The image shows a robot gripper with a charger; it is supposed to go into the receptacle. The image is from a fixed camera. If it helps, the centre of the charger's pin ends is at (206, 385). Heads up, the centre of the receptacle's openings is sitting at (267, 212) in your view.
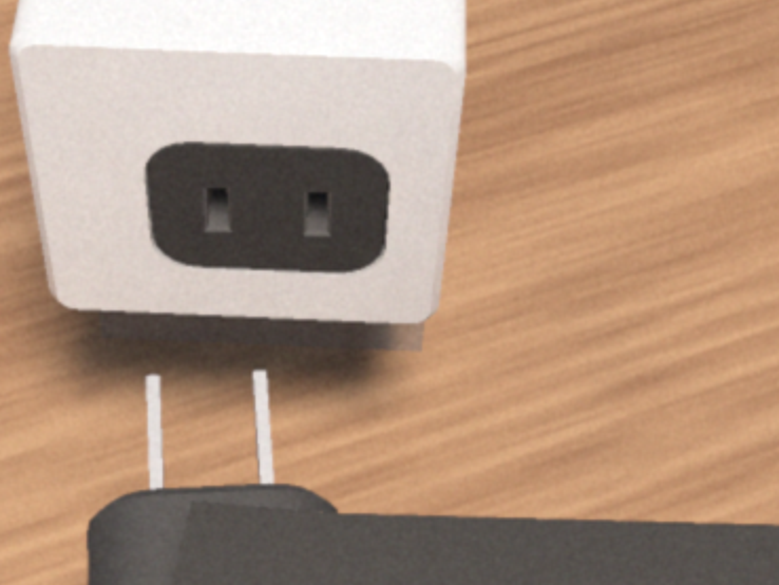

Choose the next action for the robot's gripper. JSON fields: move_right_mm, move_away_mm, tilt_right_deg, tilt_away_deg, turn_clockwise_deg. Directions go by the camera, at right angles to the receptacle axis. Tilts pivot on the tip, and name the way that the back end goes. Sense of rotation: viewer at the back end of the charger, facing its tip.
{"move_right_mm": 5.6, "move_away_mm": -3.5, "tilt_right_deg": -7, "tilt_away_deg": -4, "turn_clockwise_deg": -1}
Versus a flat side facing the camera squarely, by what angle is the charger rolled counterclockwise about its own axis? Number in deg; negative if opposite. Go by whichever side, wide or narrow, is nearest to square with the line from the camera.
-1
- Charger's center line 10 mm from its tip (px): (210, 457)
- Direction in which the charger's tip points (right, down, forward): [-0.06, -0.86, 0.50]
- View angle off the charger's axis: 58 degrees
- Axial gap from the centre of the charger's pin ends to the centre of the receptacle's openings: 25.2 mm
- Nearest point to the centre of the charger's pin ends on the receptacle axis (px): (254, 372)
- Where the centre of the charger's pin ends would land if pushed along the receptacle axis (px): (222, 226)
